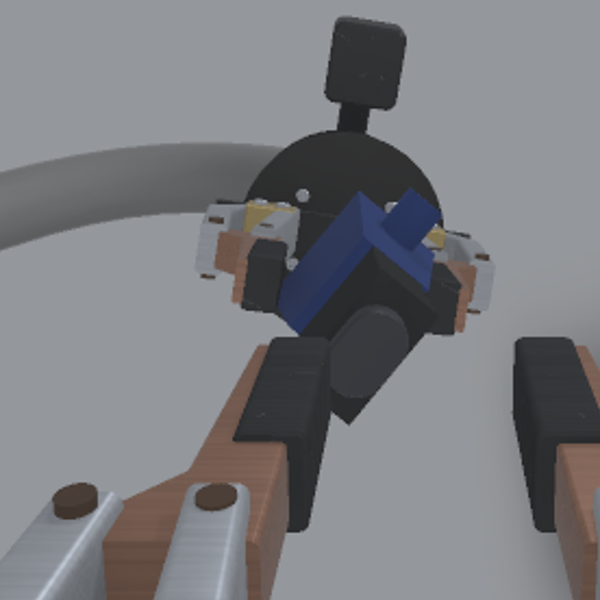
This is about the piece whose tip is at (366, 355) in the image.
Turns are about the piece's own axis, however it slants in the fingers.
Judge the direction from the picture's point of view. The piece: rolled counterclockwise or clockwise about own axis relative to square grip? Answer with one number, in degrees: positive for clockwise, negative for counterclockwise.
31
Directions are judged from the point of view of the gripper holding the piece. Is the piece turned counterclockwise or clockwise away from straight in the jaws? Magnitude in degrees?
Counterclockwise, 31°
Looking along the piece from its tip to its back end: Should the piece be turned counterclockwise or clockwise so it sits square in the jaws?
Counterclockwise
